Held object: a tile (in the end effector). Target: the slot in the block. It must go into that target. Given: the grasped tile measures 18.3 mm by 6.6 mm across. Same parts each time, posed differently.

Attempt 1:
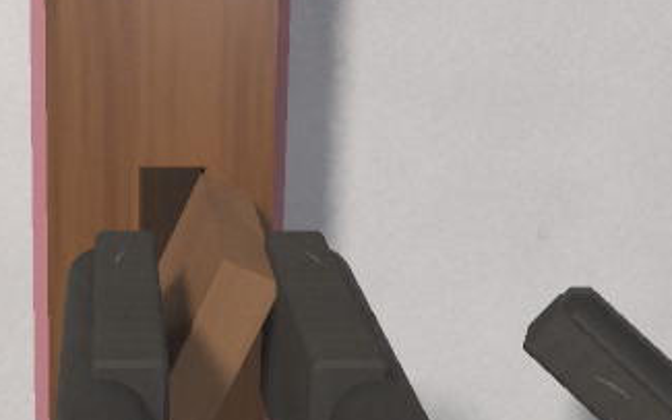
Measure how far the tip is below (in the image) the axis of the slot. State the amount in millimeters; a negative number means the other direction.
-0.4
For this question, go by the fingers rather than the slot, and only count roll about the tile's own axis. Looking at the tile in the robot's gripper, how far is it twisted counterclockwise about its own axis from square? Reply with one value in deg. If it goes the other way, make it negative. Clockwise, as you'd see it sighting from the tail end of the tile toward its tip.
-23.8

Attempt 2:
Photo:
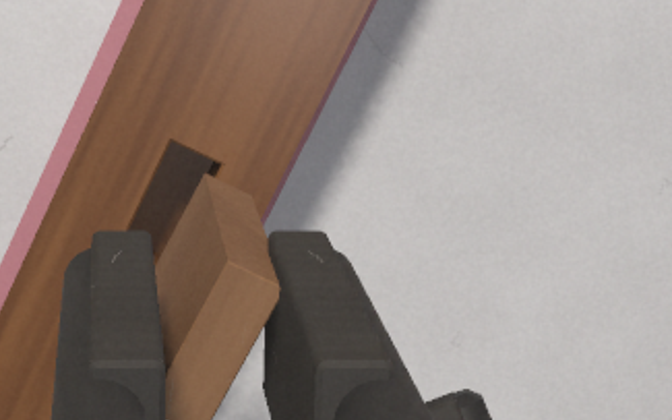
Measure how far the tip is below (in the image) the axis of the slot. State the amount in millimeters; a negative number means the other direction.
-2.6
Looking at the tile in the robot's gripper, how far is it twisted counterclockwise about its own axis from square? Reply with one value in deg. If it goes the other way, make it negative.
-26.5

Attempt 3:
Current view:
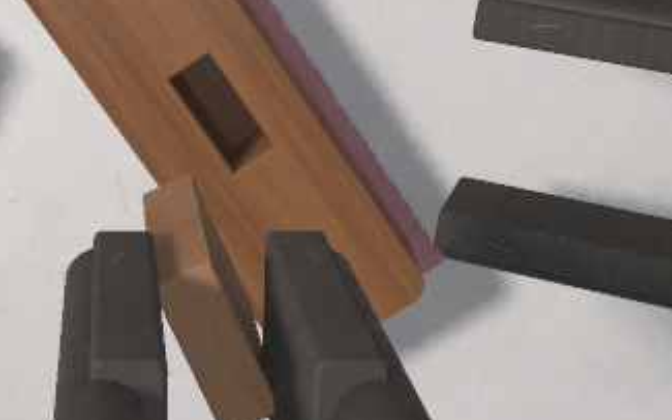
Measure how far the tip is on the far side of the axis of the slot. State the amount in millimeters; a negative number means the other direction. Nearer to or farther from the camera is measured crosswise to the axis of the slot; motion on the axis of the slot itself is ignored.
-1.4
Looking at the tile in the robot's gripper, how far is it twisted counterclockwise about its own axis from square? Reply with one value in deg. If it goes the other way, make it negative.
25.1

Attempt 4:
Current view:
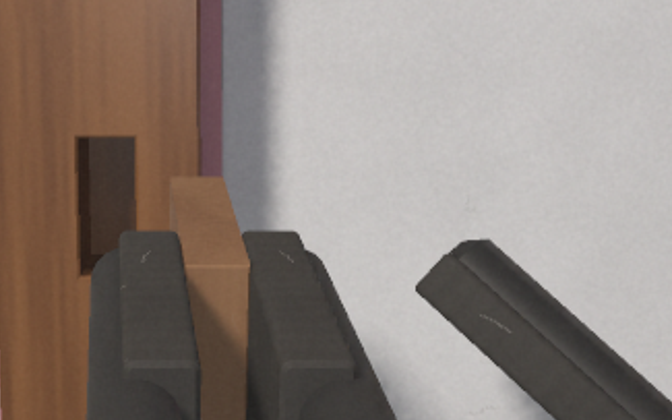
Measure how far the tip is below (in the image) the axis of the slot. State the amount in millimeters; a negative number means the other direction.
1.2
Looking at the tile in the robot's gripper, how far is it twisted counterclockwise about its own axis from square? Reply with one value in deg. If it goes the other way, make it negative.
0.0

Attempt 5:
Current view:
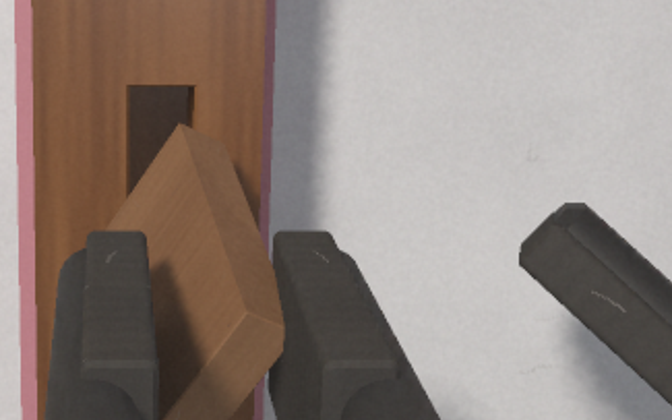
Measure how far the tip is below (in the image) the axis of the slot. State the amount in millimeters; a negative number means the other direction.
2.2
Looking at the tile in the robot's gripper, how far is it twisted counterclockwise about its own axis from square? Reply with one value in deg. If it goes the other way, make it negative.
-31.3

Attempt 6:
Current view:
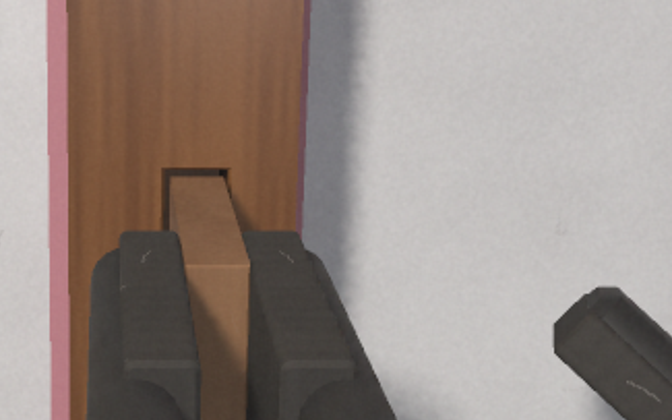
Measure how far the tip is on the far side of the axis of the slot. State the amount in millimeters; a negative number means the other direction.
0.0
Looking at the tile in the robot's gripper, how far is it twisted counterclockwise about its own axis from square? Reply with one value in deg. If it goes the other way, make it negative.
0.0

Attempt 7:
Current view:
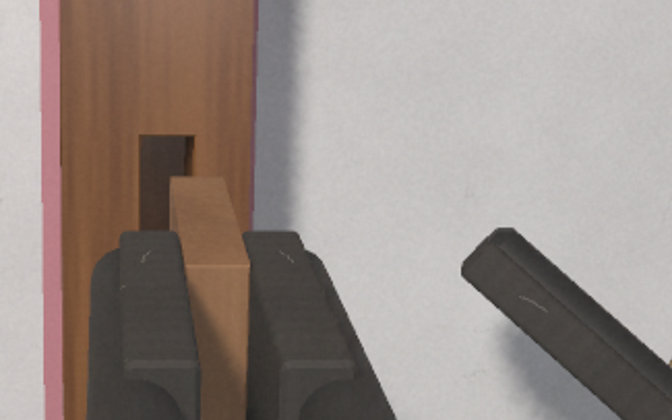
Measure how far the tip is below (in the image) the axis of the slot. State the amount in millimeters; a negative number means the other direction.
-2.7
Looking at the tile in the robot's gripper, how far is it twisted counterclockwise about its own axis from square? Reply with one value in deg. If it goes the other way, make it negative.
0.0
